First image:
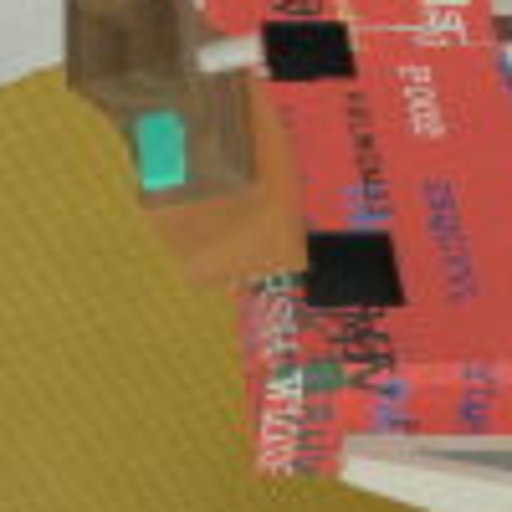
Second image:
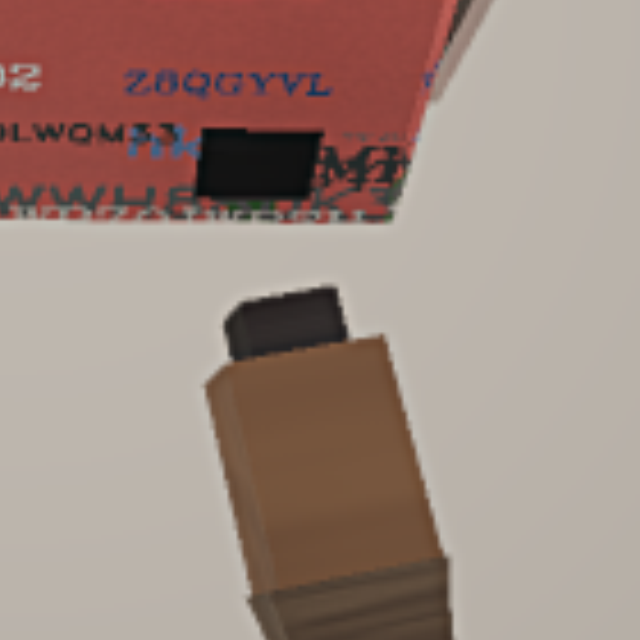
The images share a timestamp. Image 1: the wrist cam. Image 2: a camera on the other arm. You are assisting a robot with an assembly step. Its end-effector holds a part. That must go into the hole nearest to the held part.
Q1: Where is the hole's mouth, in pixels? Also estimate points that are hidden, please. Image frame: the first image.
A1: [349, 268]
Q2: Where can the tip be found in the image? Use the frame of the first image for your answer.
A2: [259, 239]
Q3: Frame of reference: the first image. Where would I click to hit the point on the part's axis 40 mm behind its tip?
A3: [138, 32]
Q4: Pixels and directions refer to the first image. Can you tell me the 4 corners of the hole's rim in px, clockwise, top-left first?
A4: [296, 232], [388, 231], [404, 304], [308, 306]
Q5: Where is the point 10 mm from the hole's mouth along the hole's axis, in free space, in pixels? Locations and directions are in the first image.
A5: [358, 203]
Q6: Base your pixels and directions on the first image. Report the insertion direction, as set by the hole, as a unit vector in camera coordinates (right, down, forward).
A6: [0.01, 0.79, 0.61]
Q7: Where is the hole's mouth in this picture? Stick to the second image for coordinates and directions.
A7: [256, 165]
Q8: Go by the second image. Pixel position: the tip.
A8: [277, 302]
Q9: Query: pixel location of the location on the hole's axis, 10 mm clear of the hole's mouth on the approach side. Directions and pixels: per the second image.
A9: [266, 263]
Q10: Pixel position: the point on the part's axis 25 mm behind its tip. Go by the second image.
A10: [349, 596]
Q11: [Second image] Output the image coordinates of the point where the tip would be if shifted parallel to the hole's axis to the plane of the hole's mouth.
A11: [270, 232]
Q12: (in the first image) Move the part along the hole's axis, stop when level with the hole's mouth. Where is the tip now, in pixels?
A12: [254, 286]
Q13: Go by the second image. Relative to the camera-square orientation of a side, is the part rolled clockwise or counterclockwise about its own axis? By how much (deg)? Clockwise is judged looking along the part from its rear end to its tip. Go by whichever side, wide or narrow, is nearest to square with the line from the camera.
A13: clockwise, 14 degrees
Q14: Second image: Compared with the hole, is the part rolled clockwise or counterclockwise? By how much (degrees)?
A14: clockwise, 2 degrees
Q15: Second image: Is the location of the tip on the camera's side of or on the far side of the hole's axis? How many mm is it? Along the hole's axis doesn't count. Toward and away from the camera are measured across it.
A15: far side, 10.5 mm
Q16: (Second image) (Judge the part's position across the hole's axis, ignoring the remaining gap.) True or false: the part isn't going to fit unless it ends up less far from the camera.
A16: True
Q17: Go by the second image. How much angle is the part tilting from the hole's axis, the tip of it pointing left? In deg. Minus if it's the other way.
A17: 8
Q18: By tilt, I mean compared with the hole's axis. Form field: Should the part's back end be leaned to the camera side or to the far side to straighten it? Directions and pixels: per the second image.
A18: The back end should be leaned 22° to the camera side.
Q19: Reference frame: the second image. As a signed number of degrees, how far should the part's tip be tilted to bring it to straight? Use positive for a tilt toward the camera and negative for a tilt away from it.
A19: -22°
